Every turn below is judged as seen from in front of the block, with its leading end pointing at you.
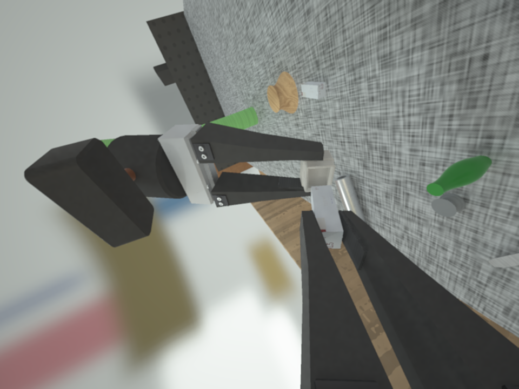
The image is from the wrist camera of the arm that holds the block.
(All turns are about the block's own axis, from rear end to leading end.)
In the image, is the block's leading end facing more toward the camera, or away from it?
away
